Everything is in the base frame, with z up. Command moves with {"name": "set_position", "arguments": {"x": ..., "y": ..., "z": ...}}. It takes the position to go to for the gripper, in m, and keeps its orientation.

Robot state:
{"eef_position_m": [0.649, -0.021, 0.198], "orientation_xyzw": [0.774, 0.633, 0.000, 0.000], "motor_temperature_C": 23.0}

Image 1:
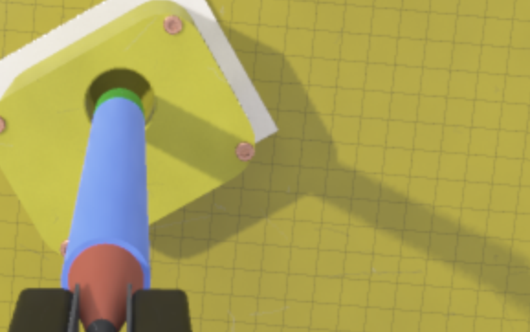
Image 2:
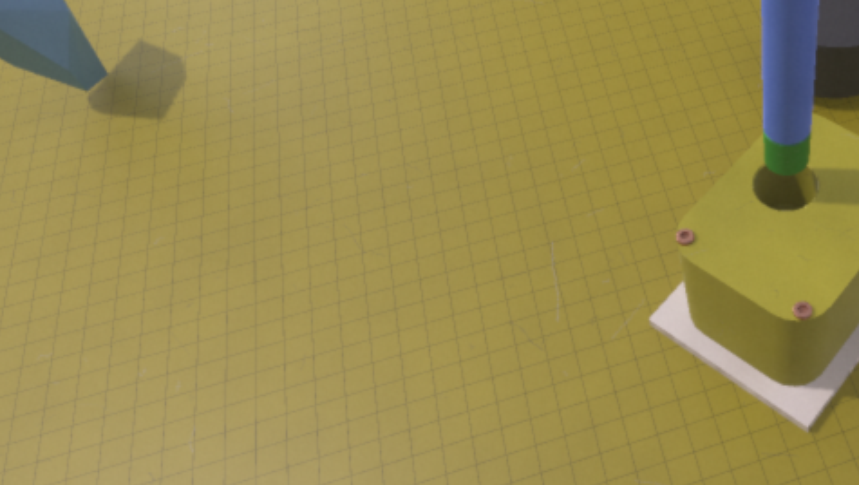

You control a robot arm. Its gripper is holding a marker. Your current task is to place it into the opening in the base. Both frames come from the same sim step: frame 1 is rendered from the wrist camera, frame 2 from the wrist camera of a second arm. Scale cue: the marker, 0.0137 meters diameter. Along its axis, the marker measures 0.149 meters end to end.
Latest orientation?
[0.774, 0.633, 0.000, 0.000]
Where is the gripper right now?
[0.649, -0.021, 0.198]
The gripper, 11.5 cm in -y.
{"name": "set_position", "arguments": {"x": 0.649, "y": -0.136, "z": 0.198}}
